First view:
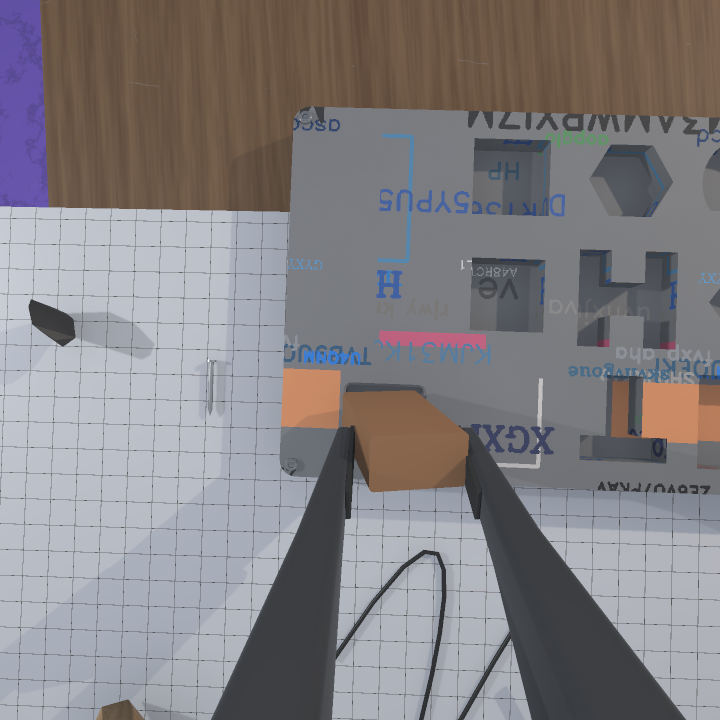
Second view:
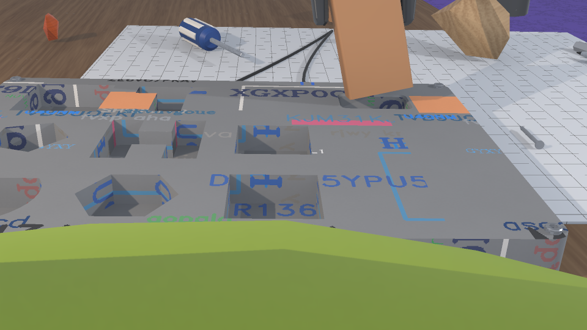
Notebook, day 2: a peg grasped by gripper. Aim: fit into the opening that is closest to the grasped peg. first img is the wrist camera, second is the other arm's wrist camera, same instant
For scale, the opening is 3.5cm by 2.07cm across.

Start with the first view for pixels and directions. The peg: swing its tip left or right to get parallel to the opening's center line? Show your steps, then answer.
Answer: Tip at [379, 412]
50 mm back along its center line: [410, 451]
If it were straight, that would be at [380, 423]
The difference has a component of 30.2 px right
At about 2.92 px/mm, that's 30.2 / 2.92 = 10.3 mm
Its back end leans asin(10.3 / 50) = 12° that way, so its tip points left
Final answer: Right
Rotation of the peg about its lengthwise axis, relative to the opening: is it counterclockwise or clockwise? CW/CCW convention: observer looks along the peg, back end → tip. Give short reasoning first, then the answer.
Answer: Across its tip, its midline runs from [342, 413] to [416, 410]
Matched to the opening, that would run from [342, 412] to [416, 412]
So it's rolled about 2° counterclockwise
Final answer: Counterclockwise
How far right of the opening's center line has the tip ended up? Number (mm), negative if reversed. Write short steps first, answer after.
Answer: Tip at [379, 412], opening at [384, 409]
Gap along the axis ≈ 5.2 mm
Pushed straight in, it lands at [379, 411]
Its miss has a component of 4.5 px left
Scale that way ≈ 2.24 px/mm
Offset = 4.5 / 2.24 = 2.0 mm
Final answer: -2.0
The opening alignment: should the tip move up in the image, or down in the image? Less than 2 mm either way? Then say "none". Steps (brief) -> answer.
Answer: Tip at [379, 412], opening at [384, 409]
Gap along the axis ≈ 5.2 mm
Pushed straight in, it lands at [379, 411]
Its miss has a component of 2.3 px down in the image
Scale that way ≈ 2.24 px/mm
Offset = 2.3 / 2.24 = 1.0 mm
Final answer: none
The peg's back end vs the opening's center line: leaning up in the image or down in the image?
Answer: Down
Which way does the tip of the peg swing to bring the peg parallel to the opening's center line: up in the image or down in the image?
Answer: Down
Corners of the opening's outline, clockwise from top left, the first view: [346, 384], [424, 387], [422, 433], [344, 430]
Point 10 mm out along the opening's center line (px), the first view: [384, 410]
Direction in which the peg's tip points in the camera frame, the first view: [-0.19, -0.18, 0.97]
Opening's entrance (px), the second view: [374, 101]
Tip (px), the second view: [378, 91]
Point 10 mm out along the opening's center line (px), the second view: [375, 82]
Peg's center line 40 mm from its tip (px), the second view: [365, 13]
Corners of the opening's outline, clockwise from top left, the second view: [338, 94], [403, 95], [411, 108], [342, 107]
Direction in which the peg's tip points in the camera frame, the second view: [0.19, 0.95, 0.25]
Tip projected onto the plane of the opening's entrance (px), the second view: [377, 100]
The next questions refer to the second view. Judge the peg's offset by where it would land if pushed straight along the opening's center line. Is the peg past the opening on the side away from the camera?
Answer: Yes
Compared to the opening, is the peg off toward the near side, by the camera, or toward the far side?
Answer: Toward the far side, 1.4 mm.
